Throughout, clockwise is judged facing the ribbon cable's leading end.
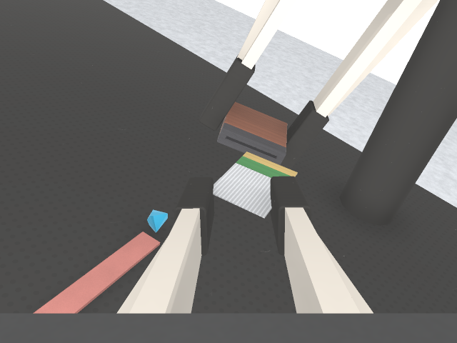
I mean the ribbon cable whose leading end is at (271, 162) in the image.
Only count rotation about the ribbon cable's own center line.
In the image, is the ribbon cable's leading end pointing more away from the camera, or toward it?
away
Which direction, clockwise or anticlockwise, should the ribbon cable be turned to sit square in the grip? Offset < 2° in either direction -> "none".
clockwise
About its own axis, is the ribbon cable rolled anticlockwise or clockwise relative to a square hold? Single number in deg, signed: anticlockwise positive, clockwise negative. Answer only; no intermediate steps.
11
